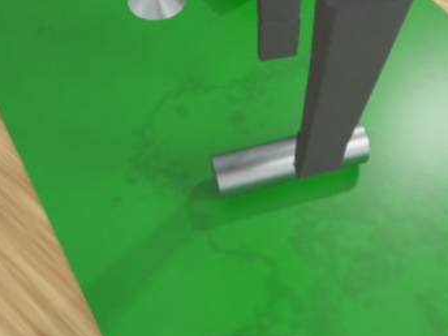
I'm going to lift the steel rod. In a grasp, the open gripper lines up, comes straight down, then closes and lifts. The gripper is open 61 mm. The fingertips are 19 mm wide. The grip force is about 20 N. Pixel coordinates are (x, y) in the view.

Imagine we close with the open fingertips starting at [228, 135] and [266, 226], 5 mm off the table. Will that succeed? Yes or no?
Yes
